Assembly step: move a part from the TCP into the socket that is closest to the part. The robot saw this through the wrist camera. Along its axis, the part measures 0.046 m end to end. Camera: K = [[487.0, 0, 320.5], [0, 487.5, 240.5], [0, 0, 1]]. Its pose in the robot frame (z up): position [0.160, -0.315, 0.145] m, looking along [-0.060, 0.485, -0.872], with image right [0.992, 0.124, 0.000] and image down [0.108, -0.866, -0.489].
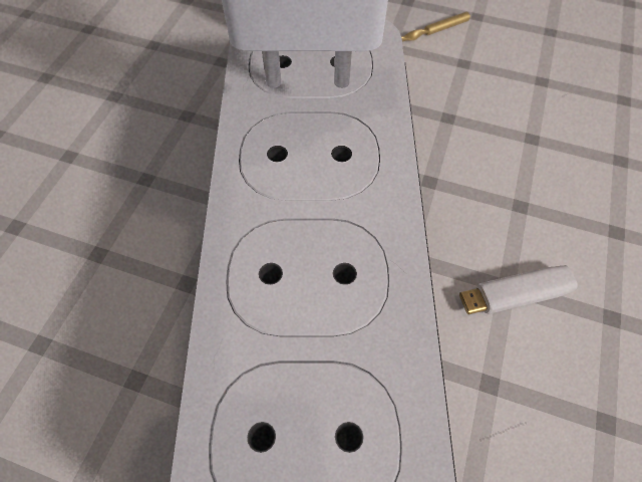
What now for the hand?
Tilt the part's rear end 3° away from the camera, pivoting on its tip. Shift the part 12.1 mm towards the camera. Then push it straight in.

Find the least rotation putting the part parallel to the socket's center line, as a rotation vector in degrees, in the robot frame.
[-3, -1, 0]

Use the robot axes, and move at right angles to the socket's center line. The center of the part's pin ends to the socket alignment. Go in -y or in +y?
-y

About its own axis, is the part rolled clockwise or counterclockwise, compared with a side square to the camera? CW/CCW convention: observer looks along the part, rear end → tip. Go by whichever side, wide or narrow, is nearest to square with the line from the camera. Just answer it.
Clockwise

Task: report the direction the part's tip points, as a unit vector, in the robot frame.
[-0.01, 0.05, -1.00]
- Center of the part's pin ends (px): [307, 83]
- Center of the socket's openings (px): [309, 153]
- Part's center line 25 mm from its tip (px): [305, 4]
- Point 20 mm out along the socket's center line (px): [307, 103]
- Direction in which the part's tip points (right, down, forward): [0.00, 0.45, 0.89]
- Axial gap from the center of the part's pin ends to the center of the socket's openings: 15.6 mm
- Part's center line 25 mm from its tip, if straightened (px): [305, 1]
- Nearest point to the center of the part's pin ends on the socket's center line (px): [308, 116]
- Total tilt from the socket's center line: 3°
